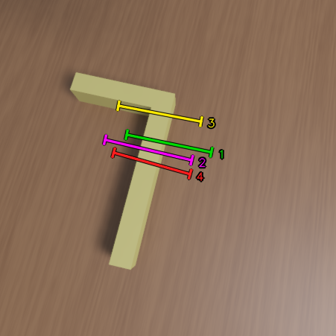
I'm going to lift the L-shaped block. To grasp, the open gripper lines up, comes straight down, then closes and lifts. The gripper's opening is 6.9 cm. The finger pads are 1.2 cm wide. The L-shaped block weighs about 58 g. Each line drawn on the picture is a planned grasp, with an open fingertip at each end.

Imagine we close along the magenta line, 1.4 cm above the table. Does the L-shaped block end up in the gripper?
Yes.
